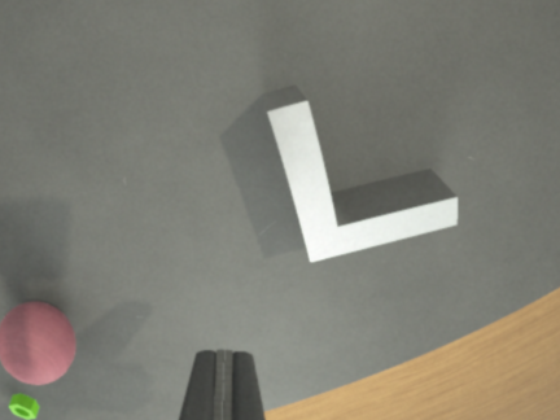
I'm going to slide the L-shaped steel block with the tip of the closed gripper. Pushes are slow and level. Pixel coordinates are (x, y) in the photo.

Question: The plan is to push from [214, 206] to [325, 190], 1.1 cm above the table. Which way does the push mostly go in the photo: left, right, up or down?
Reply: right

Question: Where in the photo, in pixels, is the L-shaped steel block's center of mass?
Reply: [345, 189]

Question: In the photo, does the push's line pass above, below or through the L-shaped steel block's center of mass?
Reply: Through it

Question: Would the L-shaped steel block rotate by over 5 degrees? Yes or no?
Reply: No
